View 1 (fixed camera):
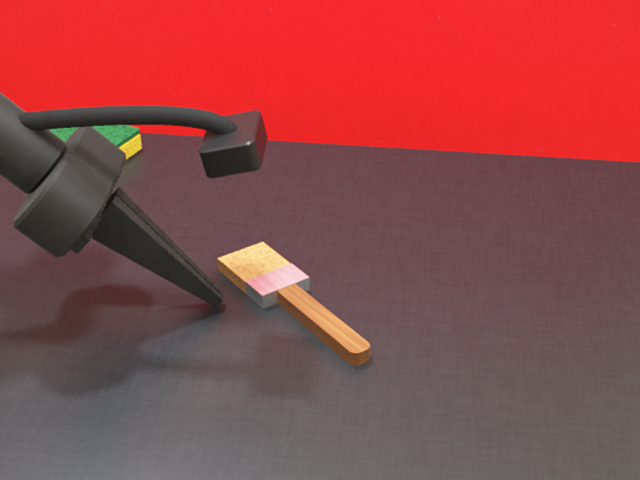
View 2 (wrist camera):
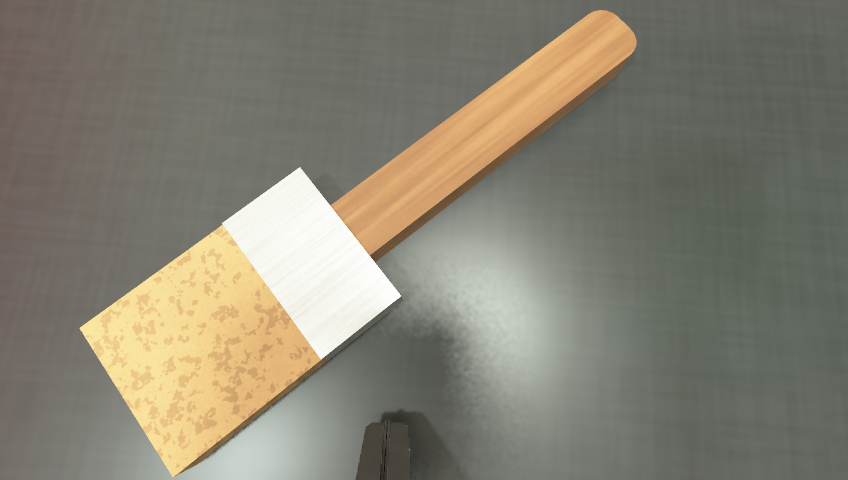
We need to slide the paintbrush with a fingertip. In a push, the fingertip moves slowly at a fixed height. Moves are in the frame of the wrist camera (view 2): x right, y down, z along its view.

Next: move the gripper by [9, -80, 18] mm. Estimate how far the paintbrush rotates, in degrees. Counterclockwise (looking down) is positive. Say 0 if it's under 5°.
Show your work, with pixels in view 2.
The push goes from [388, 431] to [422, 142].
In view 2, it goes mostly up.
The center of mass is at [349, 237].
The push's line passes right of the center of mass.
Pushing up, right of the center of mass, turns it counterclockwise.
Answer: 13
